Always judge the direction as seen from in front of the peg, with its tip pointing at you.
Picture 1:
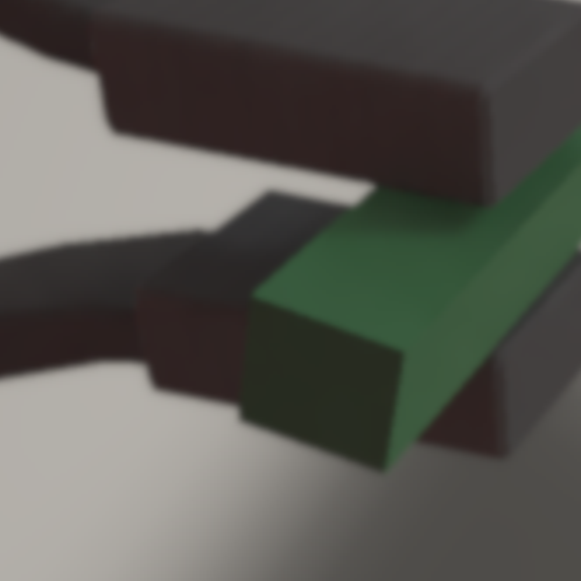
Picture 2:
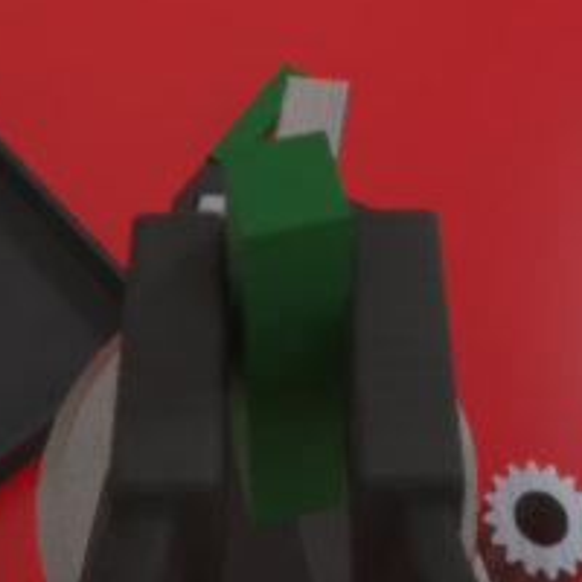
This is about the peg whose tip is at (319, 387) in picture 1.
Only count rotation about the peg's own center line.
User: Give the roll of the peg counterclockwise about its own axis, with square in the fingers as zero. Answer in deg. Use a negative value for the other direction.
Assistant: -12

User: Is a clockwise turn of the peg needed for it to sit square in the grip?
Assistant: No
